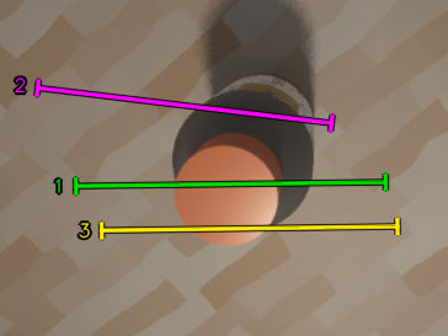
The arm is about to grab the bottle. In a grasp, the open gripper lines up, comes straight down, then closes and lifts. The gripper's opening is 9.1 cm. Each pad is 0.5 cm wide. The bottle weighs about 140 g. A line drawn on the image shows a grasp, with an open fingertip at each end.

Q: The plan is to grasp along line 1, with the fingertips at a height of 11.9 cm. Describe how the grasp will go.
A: It's held firmly, and lifts cleanly.
